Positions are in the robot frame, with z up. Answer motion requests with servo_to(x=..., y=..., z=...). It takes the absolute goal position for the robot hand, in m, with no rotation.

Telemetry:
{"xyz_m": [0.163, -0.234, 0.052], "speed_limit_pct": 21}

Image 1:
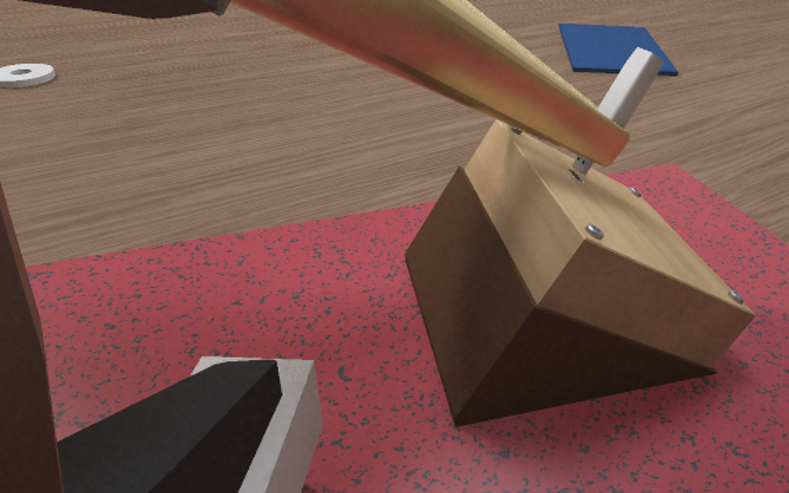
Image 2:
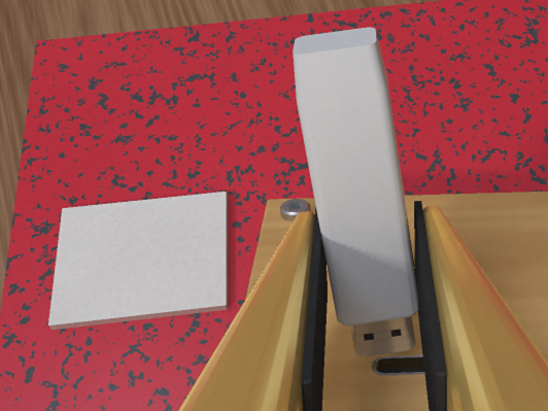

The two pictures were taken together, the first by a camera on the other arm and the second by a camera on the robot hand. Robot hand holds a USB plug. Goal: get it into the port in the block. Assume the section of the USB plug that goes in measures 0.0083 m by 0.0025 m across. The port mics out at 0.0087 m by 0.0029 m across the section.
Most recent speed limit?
21%
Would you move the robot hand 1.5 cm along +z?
servo_to(x=0.163, y=-0.234, z=0.067)
